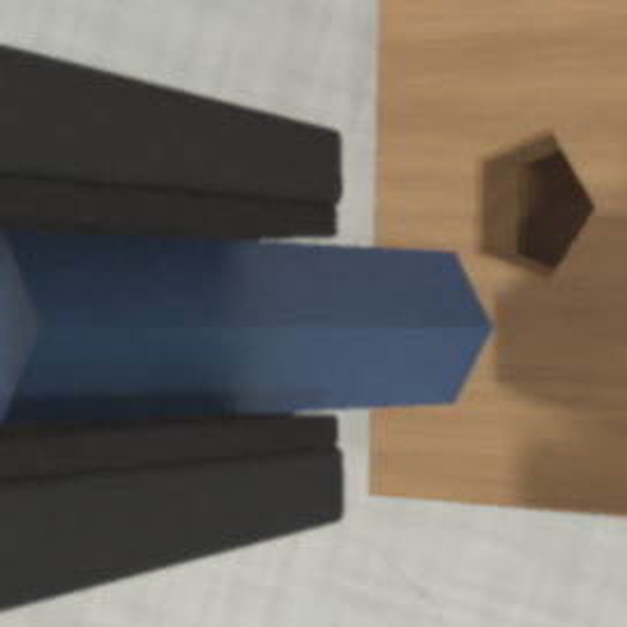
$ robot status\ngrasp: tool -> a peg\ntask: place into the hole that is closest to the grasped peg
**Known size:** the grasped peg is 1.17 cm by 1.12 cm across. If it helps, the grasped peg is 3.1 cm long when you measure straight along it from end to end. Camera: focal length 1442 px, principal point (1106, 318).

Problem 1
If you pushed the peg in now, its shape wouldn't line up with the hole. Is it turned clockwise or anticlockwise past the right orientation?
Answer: It's turned anticlockwise past it.

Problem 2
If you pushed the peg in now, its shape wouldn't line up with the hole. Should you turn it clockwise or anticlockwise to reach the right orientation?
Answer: Turn it clockwise.

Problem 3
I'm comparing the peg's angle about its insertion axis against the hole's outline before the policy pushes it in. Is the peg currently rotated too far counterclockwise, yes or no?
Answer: Yes.

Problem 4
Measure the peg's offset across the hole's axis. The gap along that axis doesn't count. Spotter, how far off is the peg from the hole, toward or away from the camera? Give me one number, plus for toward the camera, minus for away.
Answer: -1 mm

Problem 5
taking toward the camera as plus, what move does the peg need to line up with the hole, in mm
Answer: +1 mm

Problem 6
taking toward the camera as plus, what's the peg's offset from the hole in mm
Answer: -1 mm

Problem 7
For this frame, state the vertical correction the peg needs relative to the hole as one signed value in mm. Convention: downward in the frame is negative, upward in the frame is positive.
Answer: +10 mm

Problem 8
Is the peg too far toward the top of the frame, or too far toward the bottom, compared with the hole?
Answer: Too far toward the bottom

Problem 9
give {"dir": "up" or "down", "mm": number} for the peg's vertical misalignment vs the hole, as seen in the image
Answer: {"dir": "down", "mm": 10}

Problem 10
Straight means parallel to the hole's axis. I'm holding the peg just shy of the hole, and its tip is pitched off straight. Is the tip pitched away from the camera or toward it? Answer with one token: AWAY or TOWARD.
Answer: TOWARD

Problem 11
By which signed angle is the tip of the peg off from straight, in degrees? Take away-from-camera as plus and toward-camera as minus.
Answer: -8.4°
